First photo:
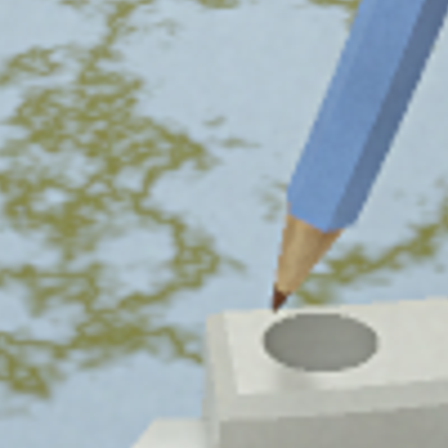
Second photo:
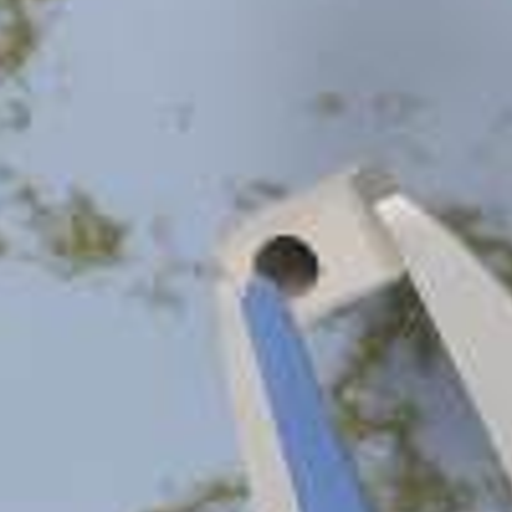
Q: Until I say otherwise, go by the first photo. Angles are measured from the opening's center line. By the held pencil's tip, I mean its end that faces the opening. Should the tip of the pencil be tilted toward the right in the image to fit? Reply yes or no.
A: yes

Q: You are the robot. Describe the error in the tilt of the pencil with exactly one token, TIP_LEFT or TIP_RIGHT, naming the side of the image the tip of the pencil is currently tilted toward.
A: TIP_LEFT

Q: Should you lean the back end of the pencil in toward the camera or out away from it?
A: away

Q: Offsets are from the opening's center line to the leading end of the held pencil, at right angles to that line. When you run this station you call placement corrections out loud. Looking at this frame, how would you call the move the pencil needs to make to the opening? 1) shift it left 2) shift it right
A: 2

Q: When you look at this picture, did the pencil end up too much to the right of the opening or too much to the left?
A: left

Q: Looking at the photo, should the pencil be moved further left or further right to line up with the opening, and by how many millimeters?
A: Further right, 6.2 mm
